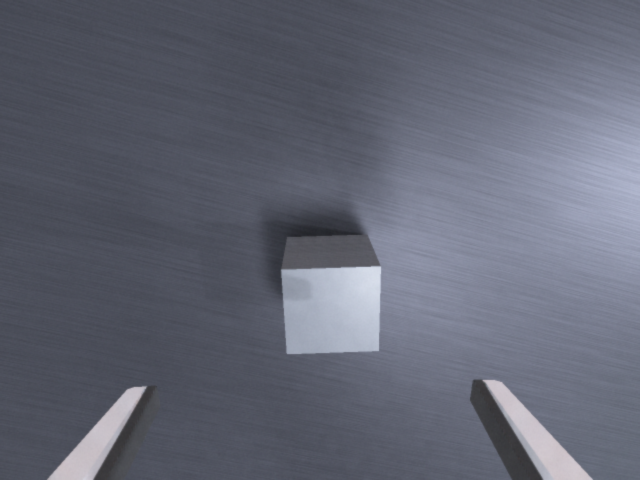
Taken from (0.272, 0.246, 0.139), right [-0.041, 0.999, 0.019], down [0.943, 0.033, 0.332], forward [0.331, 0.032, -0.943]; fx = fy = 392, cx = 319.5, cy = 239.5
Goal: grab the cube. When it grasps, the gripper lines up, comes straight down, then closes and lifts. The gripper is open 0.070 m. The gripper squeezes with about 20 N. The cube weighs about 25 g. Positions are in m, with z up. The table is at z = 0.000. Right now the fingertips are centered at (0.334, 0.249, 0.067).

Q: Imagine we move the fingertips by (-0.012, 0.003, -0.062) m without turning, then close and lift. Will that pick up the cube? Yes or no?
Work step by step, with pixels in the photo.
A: Open fingertips: (226, 248) and (418, 245)
Their height above the table: 0.005 m
Way in: clear.
The fingers overlap it by 0.025 m from their tips.
Width at the pads: 0.029 m
Once gripped, the pads press on it head-on.
Weight: about 25 g
Center of mass: (329, 290), 0.014 m horizontally from the middle of where it's gripped
The pads can hold that.
Answer: Yes

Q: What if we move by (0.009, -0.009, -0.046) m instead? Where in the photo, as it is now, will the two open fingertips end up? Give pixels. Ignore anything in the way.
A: (185, 320) and (389, 316)

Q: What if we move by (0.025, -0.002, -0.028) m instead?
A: (191, 396) and (415, 391)

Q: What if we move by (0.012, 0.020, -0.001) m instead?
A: (250, 435) and (543, 429)

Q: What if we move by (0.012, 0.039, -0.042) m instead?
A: (325, 337) and (530, 334)

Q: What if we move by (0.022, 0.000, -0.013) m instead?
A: (184, 427) and (438, 421)

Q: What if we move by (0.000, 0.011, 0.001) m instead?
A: (209, 400) and (523, 394)

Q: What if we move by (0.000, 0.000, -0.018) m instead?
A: (184, 347) and (445, 343)
